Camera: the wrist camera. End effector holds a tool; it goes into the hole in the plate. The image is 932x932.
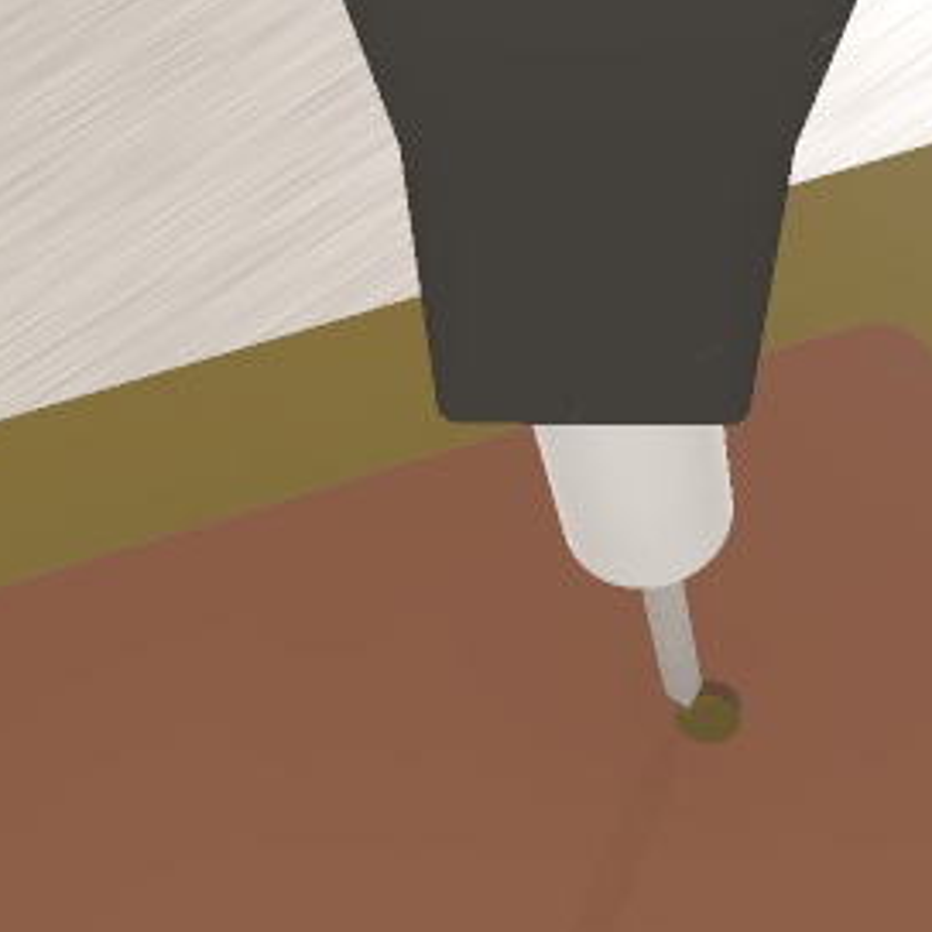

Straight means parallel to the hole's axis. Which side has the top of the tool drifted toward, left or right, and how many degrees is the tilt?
Left, 8°

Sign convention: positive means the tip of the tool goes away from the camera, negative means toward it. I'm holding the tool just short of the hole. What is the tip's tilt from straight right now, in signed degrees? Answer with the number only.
2

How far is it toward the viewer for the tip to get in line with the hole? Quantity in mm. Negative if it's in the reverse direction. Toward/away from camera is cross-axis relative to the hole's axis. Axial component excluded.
0
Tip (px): [686, 705]
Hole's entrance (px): [708, 711]
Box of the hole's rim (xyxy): [673, 680, 743, 743]
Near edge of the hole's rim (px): [704, 743]
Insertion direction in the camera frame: [0.02, 0.36, 0.93]
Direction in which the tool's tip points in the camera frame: [0.16, 0.35, 0.92]
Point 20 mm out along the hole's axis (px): [727, 586]
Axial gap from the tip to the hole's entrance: 0 mm
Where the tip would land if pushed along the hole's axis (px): [686, 706]
